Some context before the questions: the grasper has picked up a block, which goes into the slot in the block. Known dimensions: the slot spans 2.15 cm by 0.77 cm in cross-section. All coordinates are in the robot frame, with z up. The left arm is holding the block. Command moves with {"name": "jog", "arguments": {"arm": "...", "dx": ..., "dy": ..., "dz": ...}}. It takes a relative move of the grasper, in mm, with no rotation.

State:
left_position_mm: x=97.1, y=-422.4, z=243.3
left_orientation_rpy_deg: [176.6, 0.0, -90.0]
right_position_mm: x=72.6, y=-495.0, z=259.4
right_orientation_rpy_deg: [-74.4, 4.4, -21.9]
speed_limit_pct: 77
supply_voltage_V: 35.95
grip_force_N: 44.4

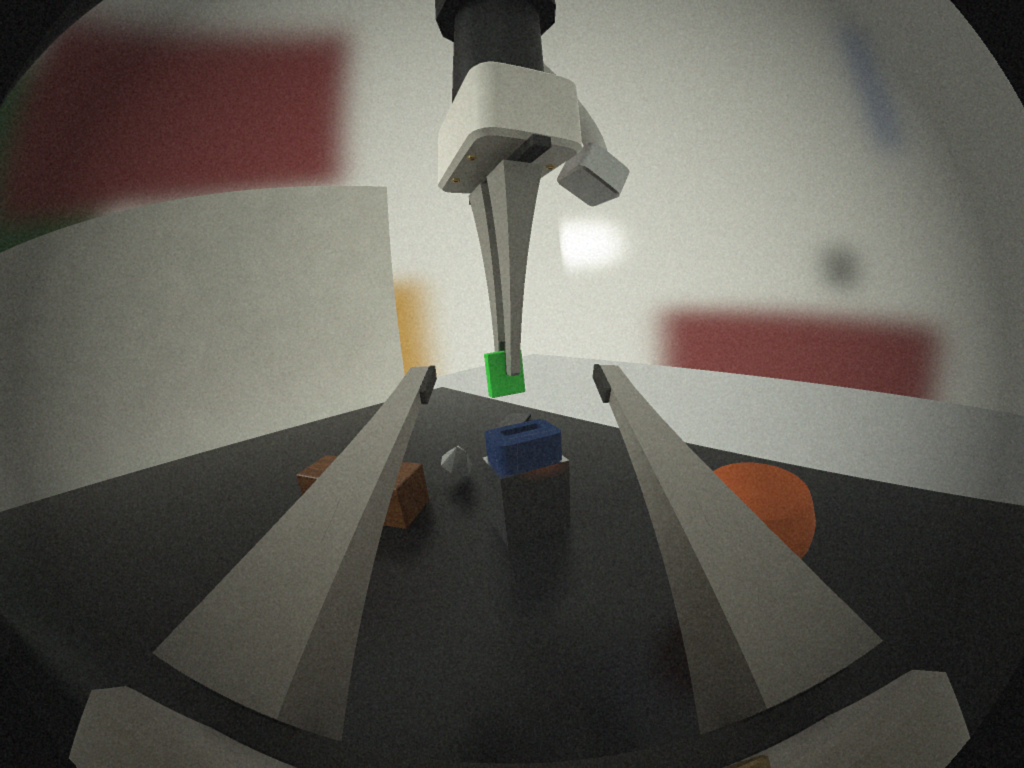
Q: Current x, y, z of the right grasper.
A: x=72.6, y=-495.0, z=259.4
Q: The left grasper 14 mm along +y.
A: {"name": "jog", "arguments": {"arm": "left", "dx": 0.0, "dy": 14.0, "dz": 0.0}}
